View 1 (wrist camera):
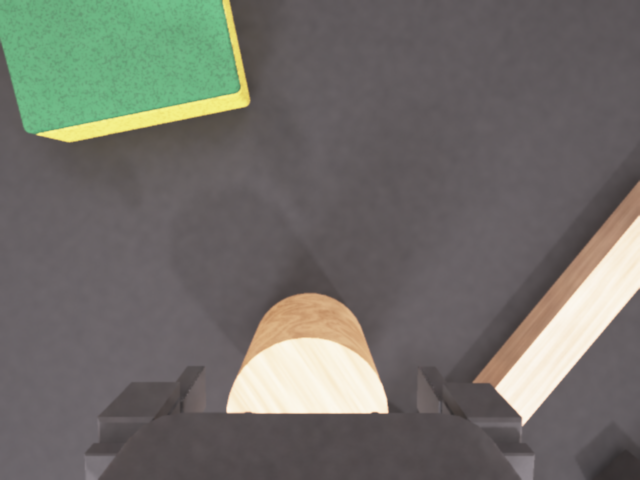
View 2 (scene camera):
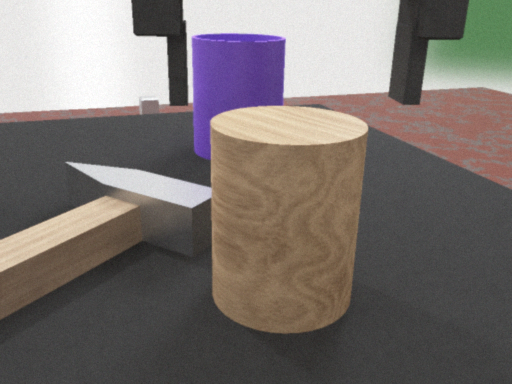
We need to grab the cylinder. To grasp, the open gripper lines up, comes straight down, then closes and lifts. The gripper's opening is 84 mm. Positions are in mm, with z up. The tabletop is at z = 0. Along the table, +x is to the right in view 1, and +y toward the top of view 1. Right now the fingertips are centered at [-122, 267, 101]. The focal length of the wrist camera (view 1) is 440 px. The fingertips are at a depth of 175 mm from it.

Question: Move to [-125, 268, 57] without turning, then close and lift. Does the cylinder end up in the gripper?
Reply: Yes.

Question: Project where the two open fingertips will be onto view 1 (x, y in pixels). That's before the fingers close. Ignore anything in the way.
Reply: [221, 347] and [391, 347]

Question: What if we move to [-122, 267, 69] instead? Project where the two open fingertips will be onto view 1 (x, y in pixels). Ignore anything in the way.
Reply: [222, 356] and [401, 357]

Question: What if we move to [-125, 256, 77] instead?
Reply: [213, 387] and [398, 387]
